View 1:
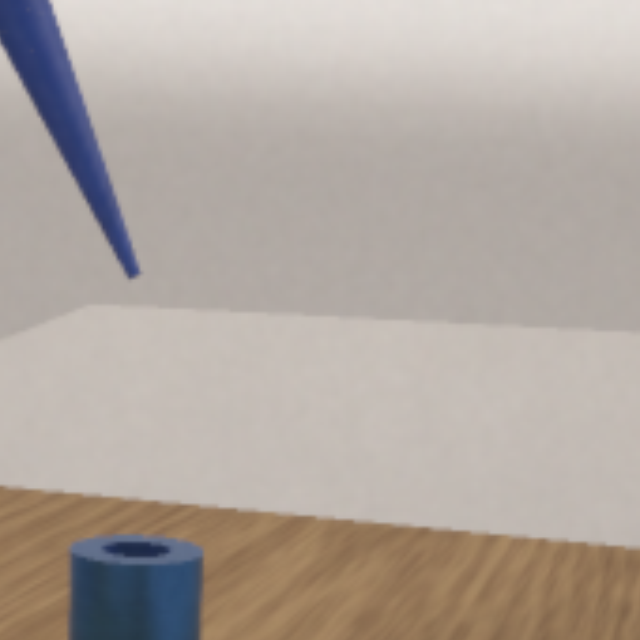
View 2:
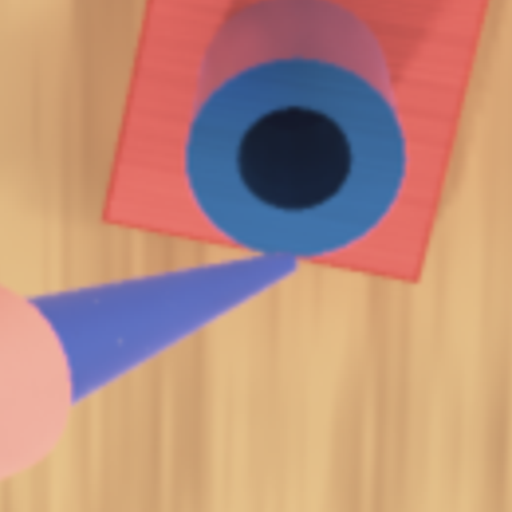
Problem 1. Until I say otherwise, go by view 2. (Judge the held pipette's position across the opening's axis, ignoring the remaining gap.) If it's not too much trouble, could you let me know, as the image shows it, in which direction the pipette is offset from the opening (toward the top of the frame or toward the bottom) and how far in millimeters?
Toward the bottom of the frame, 1.1 mm

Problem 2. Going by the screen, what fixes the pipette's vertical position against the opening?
Bring it higher

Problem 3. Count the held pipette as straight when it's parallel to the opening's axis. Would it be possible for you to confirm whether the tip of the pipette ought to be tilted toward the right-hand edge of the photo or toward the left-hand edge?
It ought to be tilted toward the left-hand edge.

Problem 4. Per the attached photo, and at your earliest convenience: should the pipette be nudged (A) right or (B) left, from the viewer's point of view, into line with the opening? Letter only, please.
A
